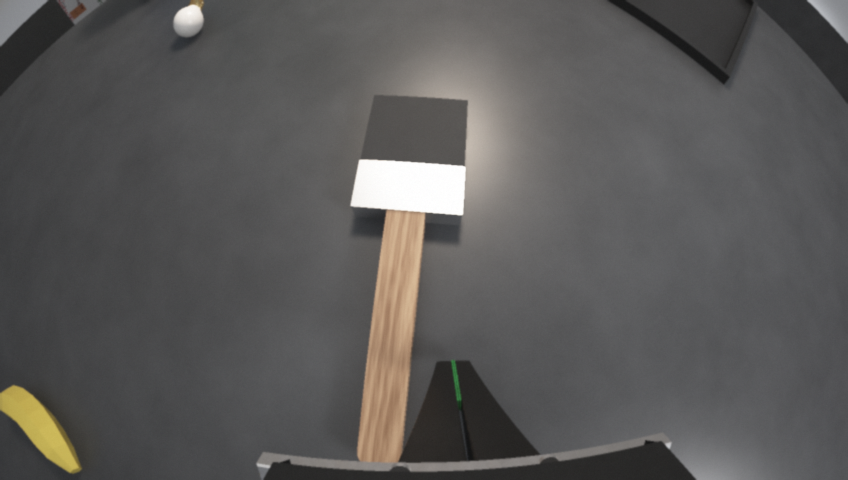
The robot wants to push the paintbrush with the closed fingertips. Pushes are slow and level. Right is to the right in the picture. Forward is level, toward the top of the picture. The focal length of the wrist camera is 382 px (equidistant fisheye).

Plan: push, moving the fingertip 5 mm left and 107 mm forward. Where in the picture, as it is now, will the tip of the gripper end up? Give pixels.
(439, 150)

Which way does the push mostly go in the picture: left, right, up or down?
up

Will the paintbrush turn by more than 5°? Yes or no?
Yes
